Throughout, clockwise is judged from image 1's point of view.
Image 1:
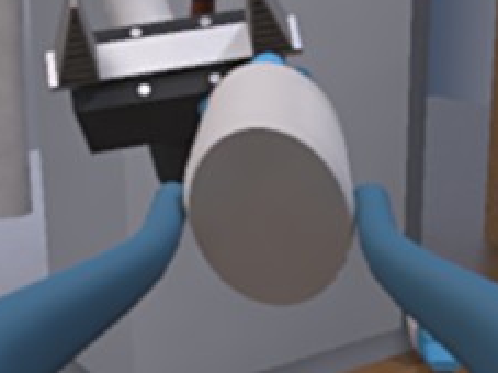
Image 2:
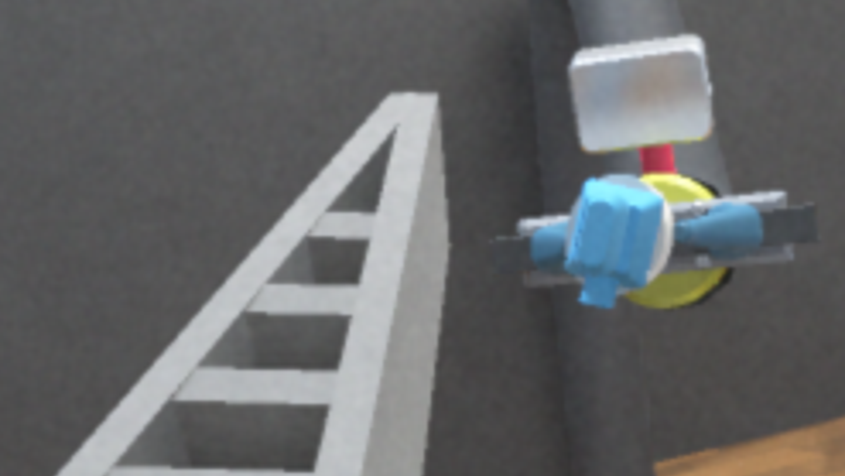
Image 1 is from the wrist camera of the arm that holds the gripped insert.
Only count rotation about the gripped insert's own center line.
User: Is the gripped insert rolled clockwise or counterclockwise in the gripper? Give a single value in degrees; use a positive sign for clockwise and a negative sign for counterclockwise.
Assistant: -19.2

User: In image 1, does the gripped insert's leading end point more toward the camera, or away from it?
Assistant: away

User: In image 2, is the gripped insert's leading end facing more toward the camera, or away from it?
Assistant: toward

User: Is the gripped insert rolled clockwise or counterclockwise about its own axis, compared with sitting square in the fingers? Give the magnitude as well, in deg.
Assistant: 19.2° counterclockwise
